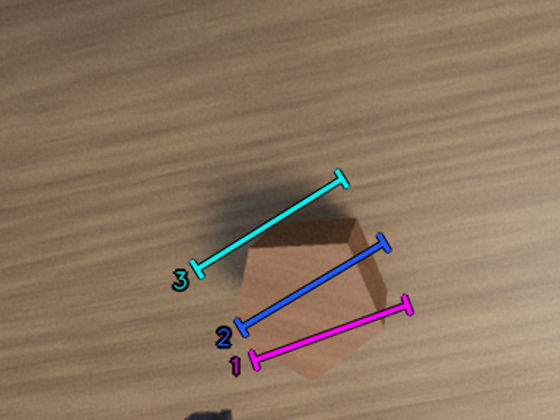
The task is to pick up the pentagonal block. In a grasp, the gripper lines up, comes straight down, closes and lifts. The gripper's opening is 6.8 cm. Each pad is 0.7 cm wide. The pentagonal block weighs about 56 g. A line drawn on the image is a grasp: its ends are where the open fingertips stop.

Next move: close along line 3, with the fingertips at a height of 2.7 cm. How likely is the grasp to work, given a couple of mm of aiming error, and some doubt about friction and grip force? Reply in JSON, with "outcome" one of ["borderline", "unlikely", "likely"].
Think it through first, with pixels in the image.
Open fingertips: (197, 269) and (342, 178)
Way in: clear.
The fingers overlap it by 1.6 cm from their tips.
They only catch its edge, so the first finger pushes it aside.
Answer: {"outcome": "unlikely"}
